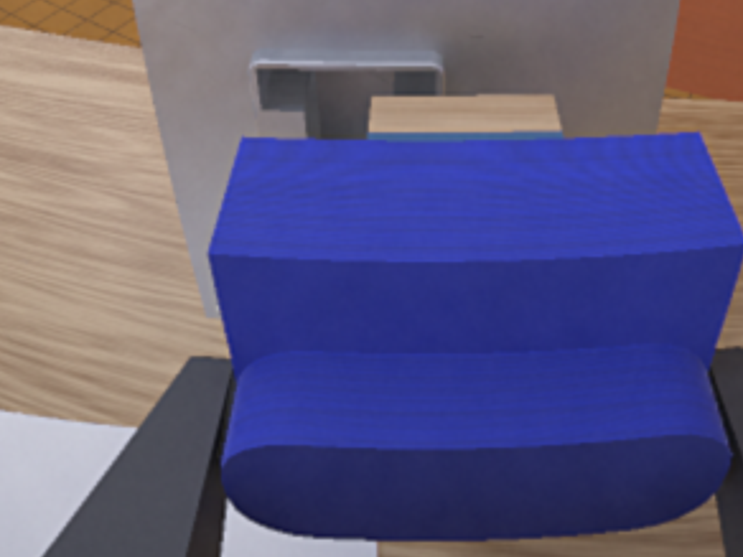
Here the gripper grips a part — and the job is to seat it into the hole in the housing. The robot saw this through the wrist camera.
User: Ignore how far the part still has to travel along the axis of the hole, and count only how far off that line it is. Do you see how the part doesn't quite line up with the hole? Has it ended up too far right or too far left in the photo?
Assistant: It's ended up too far right.
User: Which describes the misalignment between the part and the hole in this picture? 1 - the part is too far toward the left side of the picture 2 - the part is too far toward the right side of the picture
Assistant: 2
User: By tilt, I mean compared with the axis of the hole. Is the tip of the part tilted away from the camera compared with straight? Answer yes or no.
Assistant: yes
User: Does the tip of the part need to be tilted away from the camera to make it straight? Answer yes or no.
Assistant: no
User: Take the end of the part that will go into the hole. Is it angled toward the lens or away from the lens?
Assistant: Away from the lens
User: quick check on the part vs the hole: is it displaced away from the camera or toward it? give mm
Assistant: toward the camera, 2.8 mm
